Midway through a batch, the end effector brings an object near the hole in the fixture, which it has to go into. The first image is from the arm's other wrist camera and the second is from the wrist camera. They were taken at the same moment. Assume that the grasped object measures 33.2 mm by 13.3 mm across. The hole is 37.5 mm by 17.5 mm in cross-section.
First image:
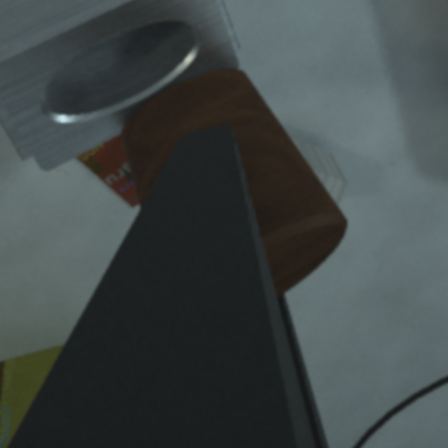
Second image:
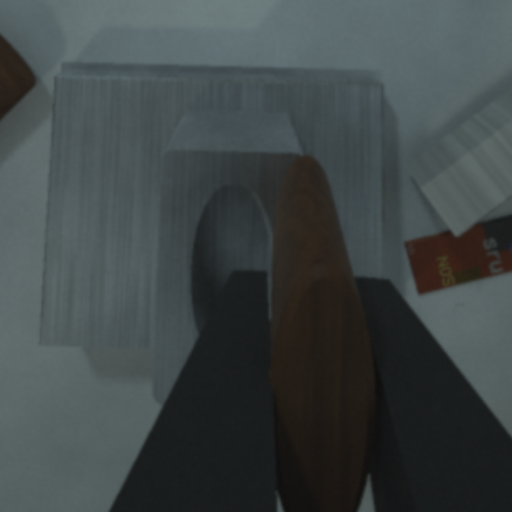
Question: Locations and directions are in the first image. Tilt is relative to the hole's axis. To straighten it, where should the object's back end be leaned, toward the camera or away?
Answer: It should be leaned away from the camera.

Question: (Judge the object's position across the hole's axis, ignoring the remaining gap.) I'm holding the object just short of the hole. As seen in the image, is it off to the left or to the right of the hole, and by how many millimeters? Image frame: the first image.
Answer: To the right, 10.2 mm

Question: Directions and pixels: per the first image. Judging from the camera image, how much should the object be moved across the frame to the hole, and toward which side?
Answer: 10.2 mm toward the left

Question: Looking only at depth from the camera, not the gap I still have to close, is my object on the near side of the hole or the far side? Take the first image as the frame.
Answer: It's on the far side.

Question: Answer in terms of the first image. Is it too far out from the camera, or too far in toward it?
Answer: Too far out from the camera, 15.3 mm.
